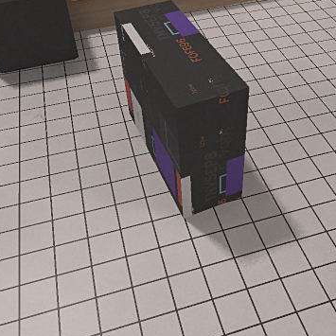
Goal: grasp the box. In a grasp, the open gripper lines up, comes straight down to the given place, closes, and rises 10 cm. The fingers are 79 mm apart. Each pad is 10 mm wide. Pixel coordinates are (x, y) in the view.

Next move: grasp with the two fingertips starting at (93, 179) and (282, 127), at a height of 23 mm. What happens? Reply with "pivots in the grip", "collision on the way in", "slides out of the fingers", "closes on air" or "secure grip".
secure grip
